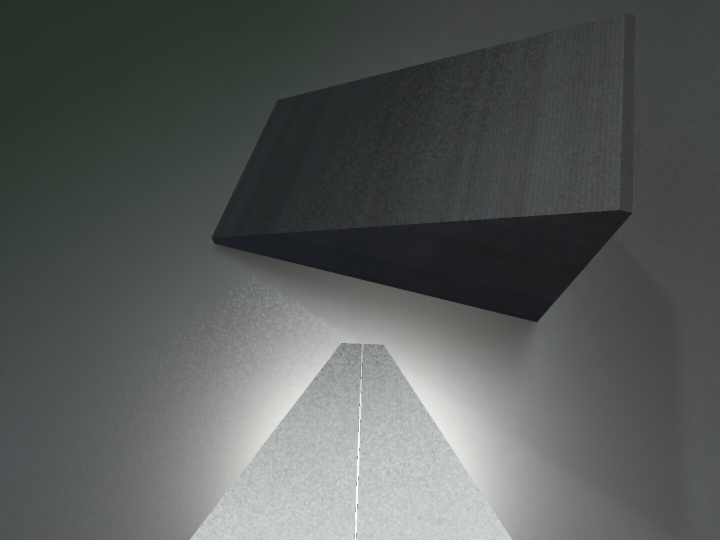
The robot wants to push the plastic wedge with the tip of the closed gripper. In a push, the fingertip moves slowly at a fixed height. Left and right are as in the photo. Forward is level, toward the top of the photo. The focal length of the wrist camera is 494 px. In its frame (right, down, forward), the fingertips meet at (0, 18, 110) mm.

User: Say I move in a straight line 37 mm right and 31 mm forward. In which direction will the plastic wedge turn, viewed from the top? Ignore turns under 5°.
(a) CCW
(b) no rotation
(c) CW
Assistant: a
